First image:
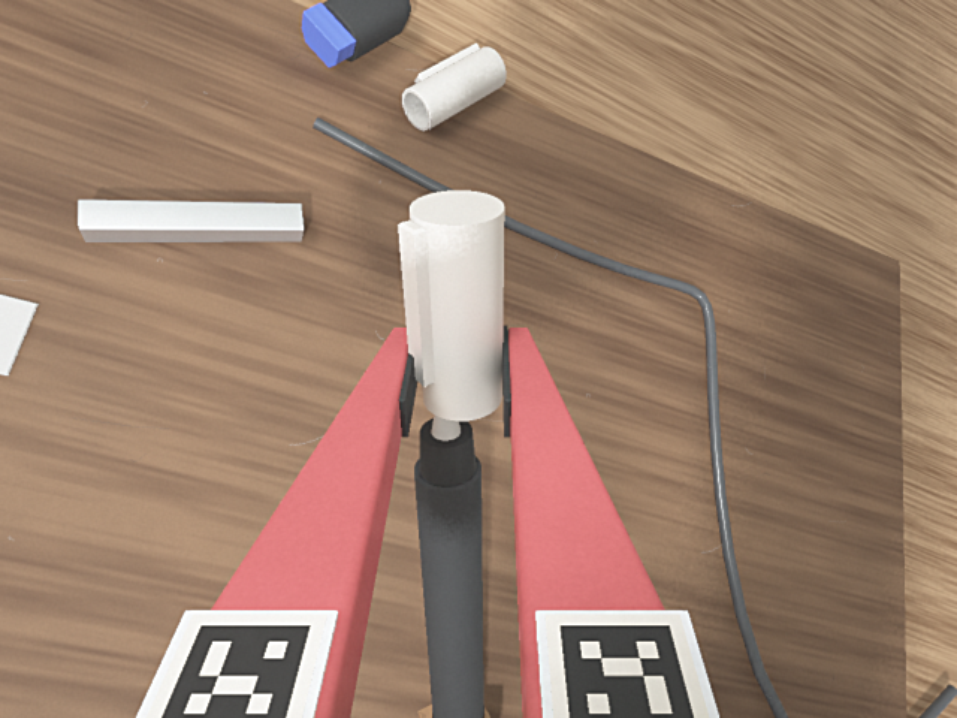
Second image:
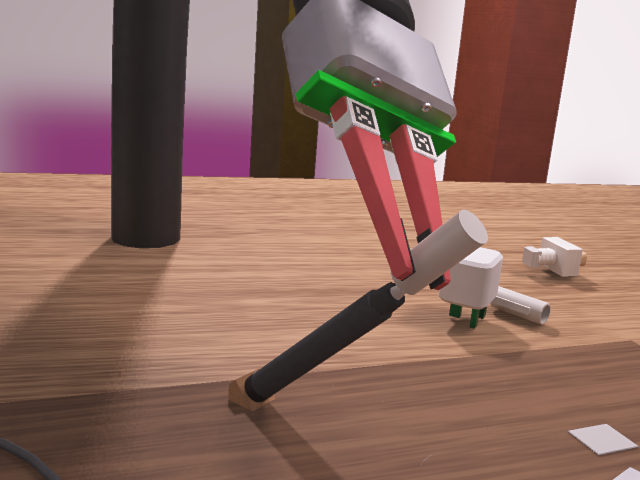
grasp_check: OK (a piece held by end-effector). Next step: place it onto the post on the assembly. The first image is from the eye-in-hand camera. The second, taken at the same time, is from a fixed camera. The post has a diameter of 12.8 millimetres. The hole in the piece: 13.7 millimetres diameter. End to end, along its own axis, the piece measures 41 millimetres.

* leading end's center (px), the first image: (462, 397)
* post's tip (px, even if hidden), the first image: (445, 406)
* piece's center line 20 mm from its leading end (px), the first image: (460, 313)
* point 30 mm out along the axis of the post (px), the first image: (439, 276)
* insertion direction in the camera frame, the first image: [0.00, 0.85, 0.52]
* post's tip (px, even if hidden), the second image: (405, 286)
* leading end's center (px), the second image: (404, 278)
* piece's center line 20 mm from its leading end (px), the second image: (436, 254)
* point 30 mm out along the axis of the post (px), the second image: (455, 252)
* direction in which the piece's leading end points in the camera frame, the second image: [-0.61, 0.54, 0.58]
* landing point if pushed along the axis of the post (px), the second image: (399, 282)
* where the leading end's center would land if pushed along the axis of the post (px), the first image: (462, 409)
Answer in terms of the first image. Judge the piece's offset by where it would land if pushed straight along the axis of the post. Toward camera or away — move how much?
1.5 mm away from the camera.
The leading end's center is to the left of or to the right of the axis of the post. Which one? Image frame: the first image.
right
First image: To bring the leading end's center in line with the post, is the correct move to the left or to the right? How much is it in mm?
3.7 mm left
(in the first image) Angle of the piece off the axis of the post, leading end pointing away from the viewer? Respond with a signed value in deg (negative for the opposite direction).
2.3
